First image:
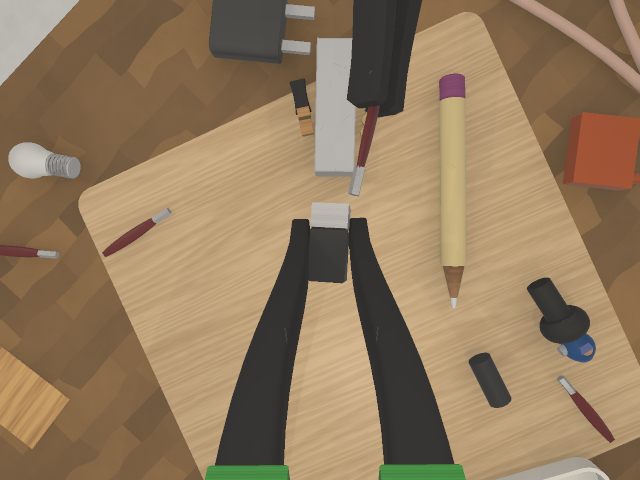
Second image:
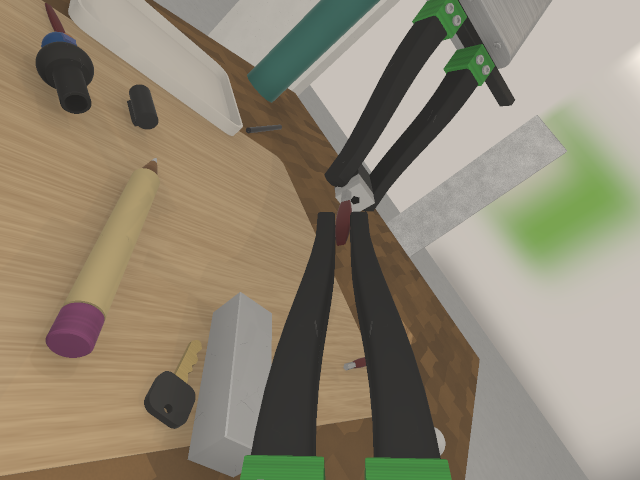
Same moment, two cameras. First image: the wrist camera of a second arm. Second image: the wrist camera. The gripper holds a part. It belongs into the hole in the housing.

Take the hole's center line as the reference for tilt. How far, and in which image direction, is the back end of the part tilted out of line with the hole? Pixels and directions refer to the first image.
10° to the right

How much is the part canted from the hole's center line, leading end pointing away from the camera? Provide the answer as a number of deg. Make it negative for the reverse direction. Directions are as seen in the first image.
1

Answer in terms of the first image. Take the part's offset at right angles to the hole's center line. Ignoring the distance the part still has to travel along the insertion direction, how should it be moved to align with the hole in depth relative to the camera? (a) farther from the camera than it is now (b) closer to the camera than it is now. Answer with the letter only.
a

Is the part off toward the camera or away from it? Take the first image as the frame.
toward

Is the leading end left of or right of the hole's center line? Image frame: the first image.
Right

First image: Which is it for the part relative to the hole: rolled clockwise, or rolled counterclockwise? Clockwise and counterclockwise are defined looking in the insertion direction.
Clockwise
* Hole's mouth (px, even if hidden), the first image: (332, 205)
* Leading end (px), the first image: (353, 194)
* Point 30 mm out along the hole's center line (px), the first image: (336, 136)
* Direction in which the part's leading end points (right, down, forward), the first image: [-0.23, 0.97, -0.03]
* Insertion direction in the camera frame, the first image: [-0.06, 1.00, -0.06]
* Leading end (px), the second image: (346, 193)
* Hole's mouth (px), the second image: (355, 200)
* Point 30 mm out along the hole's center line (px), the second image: (359, 233)
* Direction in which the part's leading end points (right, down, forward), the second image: [0.10, -0.49, 0.87]
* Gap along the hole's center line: 5.0 mm
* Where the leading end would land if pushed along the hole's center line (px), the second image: (346, 188)
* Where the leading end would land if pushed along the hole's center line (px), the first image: (353, 206)

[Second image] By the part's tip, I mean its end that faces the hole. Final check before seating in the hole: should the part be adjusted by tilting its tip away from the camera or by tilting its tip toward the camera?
It should be adjusted by tilting its tip 9° toward the camera.

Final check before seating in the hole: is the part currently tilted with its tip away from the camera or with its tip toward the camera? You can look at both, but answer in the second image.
It is tilted with its tip 9° away from the camera.
